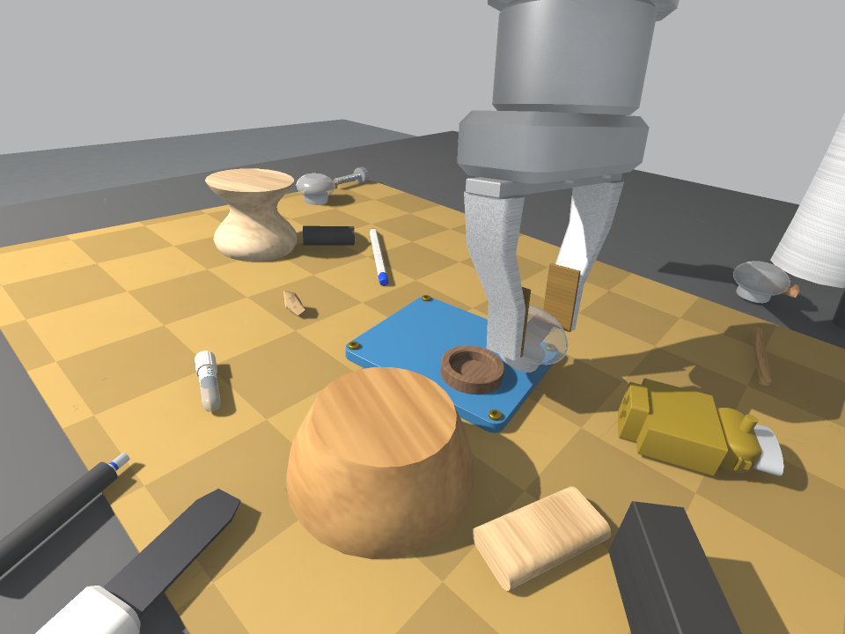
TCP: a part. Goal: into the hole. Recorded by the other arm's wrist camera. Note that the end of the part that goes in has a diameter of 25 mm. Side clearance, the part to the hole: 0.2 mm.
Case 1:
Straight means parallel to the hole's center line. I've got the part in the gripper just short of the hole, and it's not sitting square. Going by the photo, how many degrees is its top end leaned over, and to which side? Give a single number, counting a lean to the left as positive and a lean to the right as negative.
-18°

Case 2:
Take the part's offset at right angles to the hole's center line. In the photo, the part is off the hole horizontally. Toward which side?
The right side

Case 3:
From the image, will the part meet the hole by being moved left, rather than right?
Yes

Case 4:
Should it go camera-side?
Yes.

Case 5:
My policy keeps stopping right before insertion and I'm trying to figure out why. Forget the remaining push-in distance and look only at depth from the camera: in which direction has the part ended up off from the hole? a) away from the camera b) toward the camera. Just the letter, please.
a
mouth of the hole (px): [473, 363]
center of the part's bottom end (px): [516, 357]
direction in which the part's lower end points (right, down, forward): [-0.40, 0.78, 0.48]
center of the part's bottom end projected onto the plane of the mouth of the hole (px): [514, 364]
